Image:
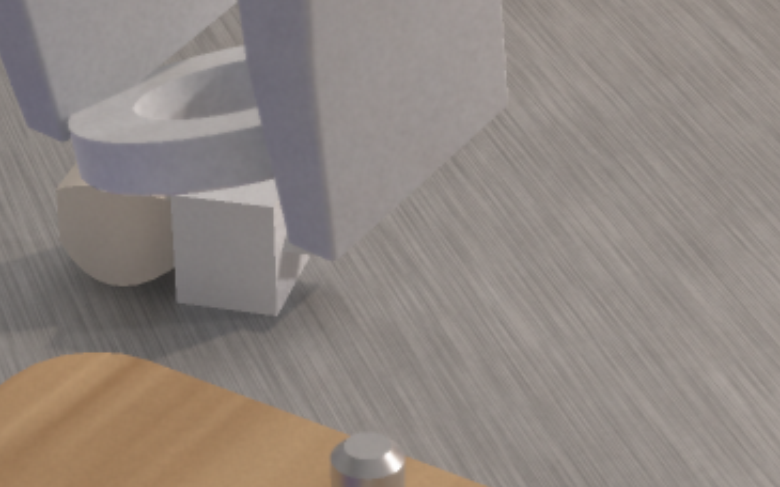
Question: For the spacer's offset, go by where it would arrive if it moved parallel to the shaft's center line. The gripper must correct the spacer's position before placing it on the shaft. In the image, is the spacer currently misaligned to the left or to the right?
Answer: To the left

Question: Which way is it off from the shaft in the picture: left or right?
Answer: Left

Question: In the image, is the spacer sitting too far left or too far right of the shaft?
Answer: Left

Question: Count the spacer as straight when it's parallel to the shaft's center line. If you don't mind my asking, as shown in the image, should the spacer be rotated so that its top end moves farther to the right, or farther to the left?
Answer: Its top end should move 10° farther to the right.

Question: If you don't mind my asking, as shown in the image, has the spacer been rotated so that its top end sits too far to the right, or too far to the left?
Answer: Its top end sits 10° too far to the left.

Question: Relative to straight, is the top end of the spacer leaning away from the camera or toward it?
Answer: It leans 13 degrees away from the camera.
